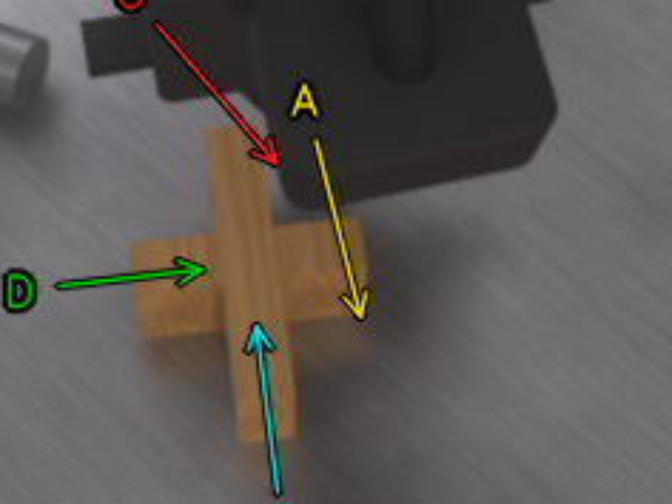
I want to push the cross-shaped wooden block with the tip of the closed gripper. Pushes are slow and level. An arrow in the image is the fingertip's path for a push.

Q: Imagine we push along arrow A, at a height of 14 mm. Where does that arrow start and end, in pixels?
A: From (315, 139) to (360, 316)

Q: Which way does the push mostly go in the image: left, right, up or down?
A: down

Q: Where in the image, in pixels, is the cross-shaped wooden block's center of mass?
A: (248, 278)

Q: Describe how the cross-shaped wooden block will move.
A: It slides, and turns clockwise by about 35° (seen from above).
